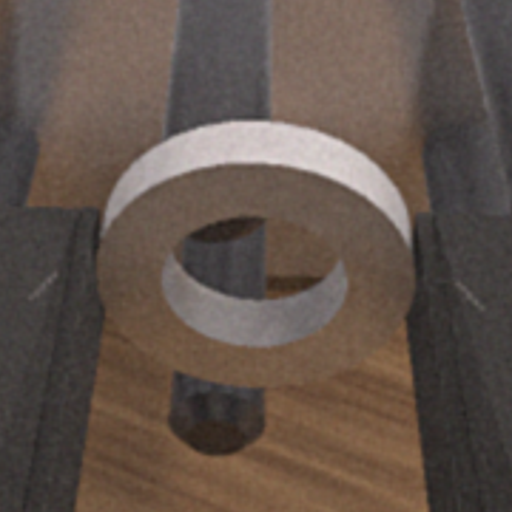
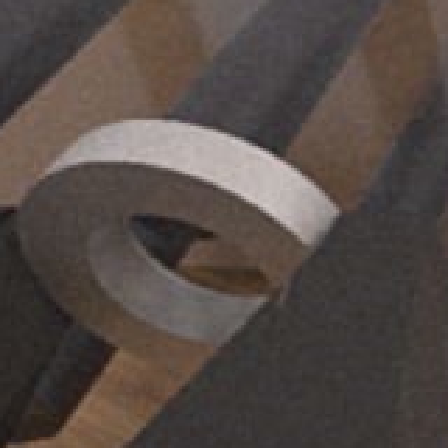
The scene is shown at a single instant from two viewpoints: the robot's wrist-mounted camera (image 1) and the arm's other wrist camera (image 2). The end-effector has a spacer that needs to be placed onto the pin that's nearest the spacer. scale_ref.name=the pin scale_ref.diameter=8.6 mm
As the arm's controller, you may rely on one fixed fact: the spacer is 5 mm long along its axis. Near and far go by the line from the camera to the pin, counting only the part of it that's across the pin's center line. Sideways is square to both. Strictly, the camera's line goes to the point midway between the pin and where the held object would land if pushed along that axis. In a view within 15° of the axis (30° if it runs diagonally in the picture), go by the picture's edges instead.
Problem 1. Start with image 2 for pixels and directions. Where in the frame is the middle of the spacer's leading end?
[216, 237]
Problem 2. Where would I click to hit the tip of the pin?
[166, 214]
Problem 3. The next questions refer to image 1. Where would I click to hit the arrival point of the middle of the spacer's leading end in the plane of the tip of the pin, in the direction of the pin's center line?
[256, 235]
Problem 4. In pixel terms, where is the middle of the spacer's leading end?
[255, 239]
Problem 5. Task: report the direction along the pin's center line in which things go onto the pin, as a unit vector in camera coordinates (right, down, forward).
[0.04, -0.64, 0.77]
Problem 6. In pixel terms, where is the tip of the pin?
[211, 216]
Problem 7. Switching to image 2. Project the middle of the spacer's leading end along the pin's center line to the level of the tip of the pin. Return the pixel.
[218, 233]
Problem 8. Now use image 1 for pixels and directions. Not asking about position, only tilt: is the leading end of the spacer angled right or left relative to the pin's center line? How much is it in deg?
right, 1 degree
